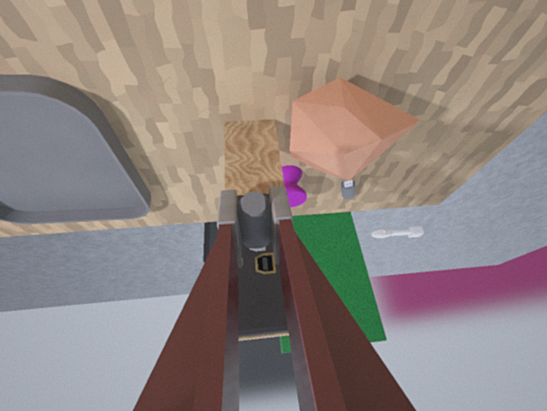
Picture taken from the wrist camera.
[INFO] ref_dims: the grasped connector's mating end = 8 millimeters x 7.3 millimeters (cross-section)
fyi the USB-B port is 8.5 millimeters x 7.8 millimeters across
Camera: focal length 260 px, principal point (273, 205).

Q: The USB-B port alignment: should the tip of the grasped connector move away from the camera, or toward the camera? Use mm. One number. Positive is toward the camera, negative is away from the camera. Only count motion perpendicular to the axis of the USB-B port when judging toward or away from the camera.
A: 7.3
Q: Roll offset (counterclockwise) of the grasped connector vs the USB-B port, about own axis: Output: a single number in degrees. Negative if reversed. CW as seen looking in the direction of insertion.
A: 0
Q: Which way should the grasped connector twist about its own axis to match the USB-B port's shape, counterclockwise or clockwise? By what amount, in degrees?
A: 0°
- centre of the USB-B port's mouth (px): (265, 263)
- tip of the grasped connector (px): (256, 243)
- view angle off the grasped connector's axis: 22°
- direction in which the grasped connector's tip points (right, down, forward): [-0.03, 0.50, 0.86]
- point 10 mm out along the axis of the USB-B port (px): (265, 256)
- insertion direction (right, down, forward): [-0.03, 0.50, 0.86]
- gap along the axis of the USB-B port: 8.9 mm
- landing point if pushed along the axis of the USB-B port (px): (257, 249)
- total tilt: 0°
